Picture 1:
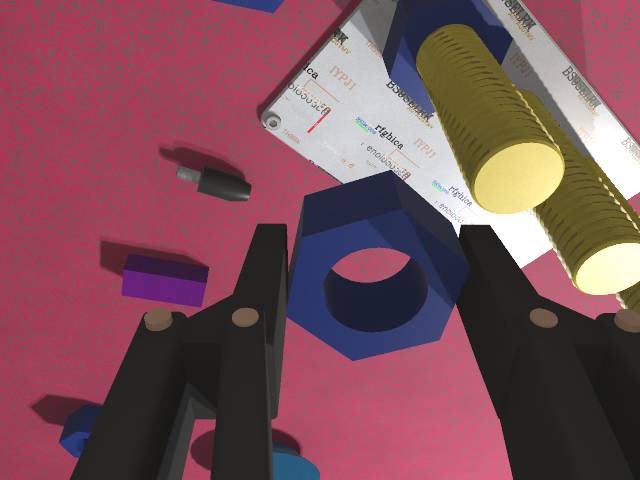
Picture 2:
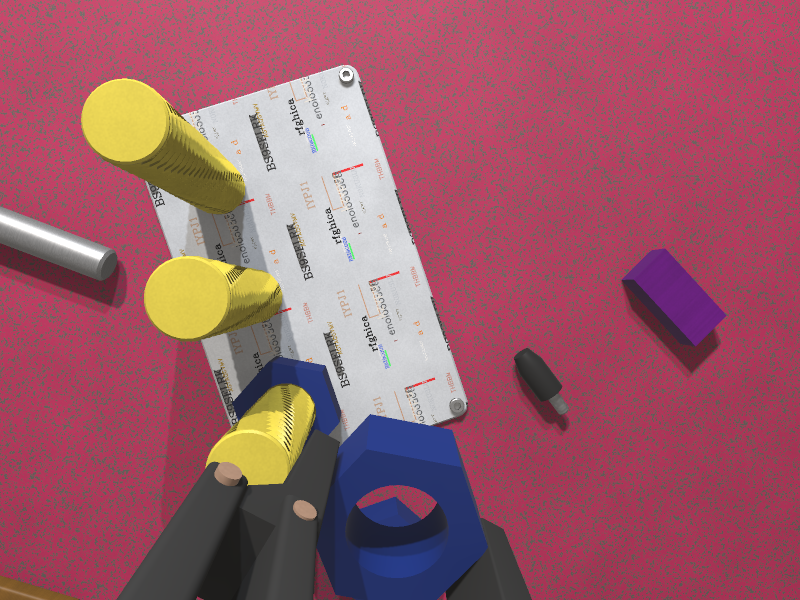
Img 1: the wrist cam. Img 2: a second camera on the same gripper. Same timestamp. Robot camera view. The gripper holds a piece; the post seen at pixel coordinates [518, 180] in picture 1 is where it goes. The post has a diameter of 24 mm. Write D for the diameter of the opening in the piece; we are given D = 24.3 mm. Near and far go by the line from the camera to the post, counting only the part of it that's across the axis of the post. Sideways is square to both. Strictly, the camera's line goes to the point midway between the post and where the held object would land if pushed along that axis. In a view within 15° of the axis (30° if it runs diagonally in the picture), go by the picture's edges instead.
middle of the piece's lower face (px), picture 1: x=368, y=245
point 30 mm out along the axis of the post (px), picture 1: x=565, y=264
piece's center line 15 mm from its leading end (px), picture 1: x=373, y=278
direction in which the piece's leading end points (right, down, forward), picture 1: [0.00, -0.52, 0.85]
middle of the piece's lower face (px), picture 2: x=396, y=486
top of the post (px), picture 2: x=247, y=472
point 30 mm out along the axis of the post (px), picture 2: x=218, y=517
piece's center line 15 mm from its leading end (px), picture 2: x=396, y=519
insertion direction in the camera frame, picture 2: [-0.07, -0.01, 1.00]
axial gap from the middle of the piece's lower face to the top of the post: 3.9 mm
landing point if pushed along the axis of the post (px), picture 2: x=395, y=481
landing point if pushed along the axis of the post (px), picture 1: x=366, y=235
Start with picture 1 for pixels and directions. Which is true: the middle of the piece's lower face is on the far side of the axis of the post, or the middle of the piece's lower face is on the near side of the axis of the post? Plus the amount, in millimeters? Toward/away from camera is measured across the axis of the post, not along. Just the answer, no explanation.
far side, 1.2 mm
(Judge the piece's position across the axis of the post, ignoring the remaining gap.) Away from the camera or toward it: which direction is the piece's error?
Away from the camera.
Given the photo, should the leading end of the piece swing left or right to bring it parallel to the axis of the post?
right
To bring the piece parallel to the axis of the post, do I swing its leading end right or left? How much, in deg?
right, 2 degrees
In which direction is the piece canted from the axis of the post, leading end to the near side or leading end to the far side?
far side
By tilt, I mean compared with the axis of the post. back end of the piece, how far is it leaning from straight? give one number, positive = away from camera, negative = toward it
-11°
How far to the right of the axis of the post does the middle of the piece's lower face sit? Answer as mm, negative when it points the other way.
-40.7
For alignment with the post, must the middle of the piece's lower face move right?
yes
